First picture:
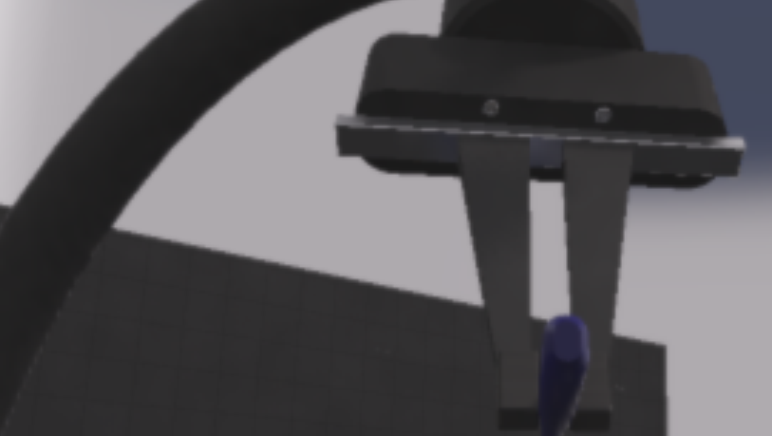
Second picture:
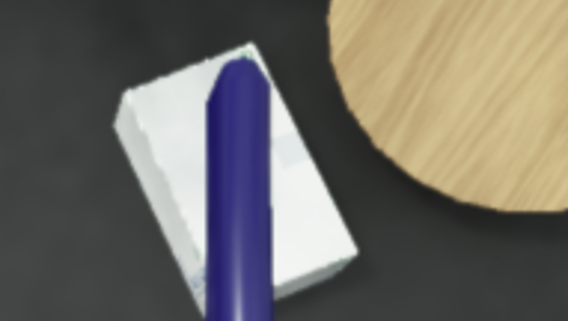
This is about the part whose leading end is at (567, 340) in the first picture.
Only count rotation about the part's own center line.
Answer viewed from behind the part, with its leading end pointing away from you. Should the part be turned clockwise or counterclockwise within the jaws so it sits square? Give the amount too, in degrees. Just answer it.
counterclockwise, 2 degrees
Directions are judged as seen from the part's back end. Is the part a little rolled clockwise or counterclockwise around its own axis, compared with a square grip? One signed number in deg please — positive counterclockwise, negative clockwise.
-2
